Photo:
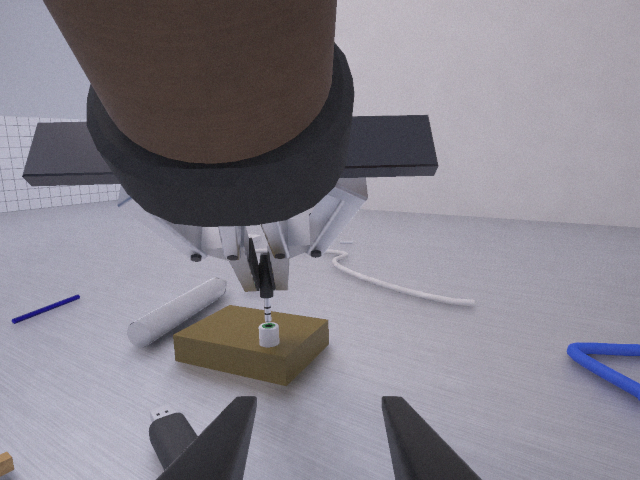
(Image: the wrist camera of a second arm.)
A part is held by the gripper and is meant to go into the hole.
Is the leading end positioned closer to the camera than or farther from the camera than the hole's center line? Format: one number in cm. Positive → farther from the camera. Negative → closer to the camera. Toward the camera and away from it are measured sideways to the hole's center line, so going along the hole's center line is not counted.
0.0
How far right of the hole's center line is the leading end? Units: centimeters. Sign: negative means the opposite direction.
0.0
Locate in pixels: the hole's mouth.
[268, 325]
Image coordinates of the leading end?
[268, 321]
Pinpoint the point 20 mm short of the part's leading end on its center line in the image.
[266, 285]
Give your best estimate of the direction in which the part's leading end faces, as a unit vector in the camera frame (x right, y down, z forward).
[0.02, 0.98, 0.20]
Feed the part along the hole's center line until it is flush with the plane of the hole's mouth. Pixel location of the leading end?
[268, 325]
